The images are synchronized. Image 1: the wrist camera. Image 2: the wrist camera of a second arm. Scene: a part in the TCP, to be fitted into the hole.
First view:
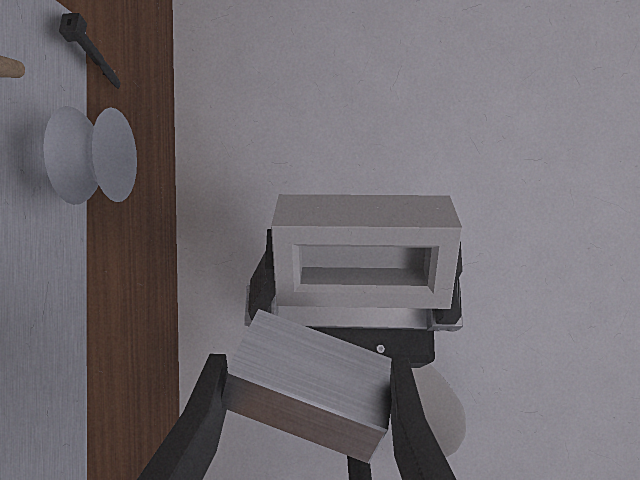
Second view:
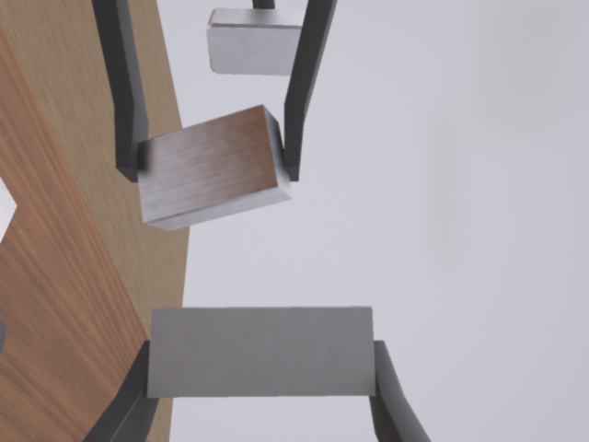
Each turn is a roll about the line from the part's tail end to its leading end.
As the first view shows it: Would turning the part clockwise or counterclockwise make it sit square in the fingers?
counterclockwise
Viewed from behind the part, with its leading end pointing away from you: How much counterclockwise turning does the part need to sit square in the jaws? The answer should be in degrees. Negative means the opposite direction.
+17
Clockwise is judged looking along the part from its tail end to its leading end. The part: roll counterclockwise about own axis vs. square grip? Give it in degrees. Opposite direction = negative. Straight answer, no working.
-17
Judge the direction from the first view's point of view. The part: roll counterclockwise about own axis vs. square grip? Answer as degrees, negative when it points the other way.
-17
